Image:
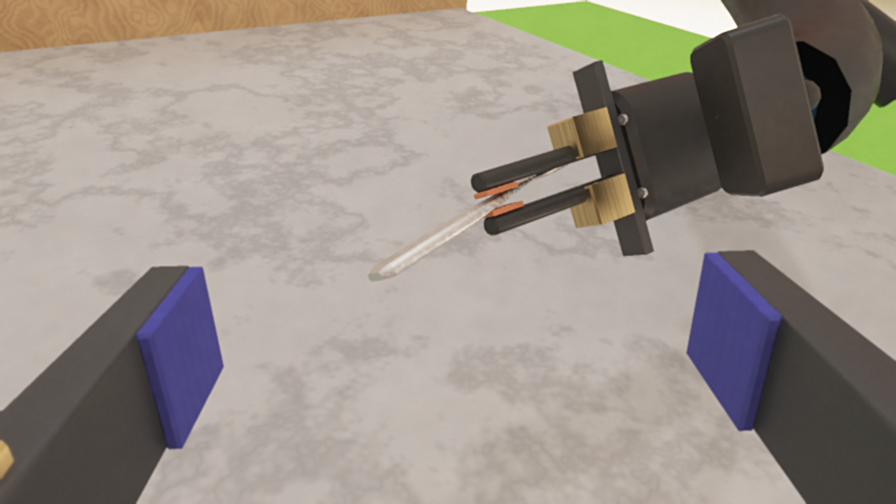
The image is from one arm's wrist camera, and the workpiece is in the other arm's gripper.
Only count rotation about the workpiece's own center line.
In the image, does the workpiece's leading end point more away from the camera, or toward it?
Toward
